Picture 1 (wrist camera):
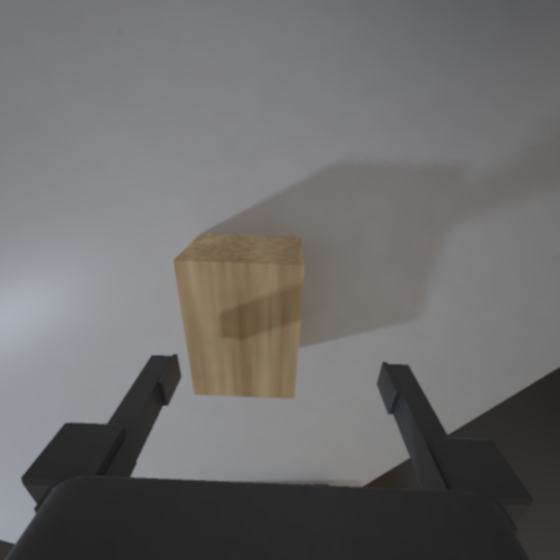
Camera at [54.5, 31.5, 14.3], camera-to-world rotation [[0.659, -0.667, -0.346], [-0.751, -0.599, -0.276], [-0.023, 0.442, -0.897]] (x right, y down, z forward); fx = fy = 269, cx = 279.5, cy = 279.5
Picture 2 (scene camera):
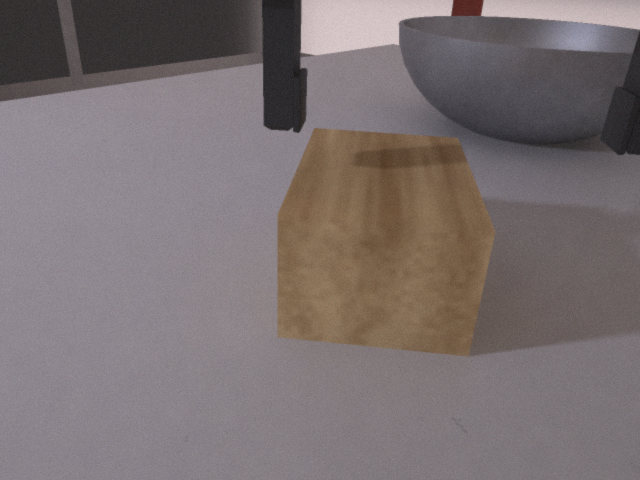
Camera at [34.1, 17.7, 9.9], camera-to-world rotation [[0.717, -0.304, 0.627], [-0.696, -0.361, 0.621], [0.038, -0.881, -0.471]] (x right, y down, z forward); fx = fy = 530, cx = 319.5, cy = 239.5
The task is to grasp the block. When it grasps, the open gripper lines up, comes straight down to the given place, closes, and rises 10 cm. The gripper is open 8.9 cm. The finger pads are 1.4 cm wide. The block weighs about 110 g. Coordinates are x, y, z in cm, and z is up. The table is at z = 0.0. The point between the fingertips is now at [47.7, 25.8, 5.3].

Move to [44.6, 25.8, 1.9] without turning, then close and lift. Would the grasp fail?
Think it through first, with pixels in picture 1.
Open fingertips: [173, 353] and [320, 358]
Their height above the table: 1.9 cm
Way in: clear.
The fingers overlap it by 2.1 cm from their tips.
Width at the pads: 5.4 cm
Once gripped, the pads press on it head-on.
Weight: about 110 g
Center of mass: [247, 315], 3.0 cm horizontally from the middle of where it's gripped
The pads can hold that.
Answer: No.

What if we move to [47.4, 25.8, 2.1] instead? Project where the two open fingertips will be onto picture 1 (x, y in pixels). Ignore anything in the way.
[197, 326] and [357, 331]

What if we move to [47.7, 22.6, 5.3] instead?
[236, 398] and [422, 406]

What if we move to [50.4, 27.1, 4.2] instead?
[196, 297] and [400, 305]

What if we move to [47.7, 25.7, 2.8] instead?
[199, 332] and [366, 338]

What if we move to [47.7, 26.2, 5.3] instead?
[172, 360] and [373, 367]

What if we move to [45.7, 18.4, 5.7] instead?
[275, 460] and [441, 467]

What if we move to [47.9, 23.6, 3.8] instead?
[228, 363] and [399, 369]

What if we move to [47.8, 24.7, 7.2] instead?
[190, 411] and [414, 420]
